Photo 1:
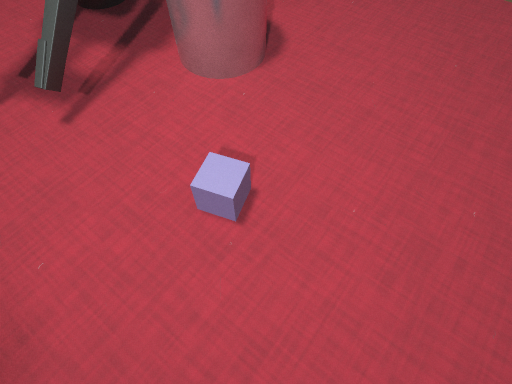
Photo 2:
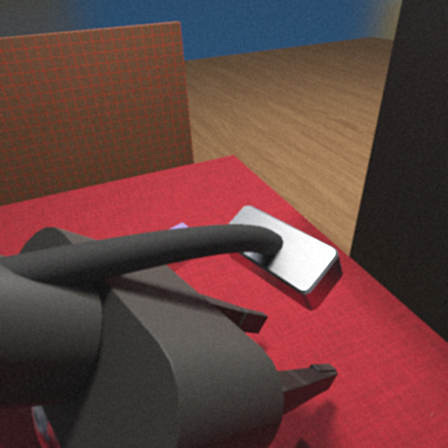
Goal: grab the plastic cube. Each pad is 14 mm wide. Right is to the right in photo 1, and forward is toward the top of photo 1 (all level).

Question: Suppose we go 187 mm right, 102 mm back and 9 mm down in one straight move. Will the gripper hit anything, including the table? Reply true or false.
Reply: true
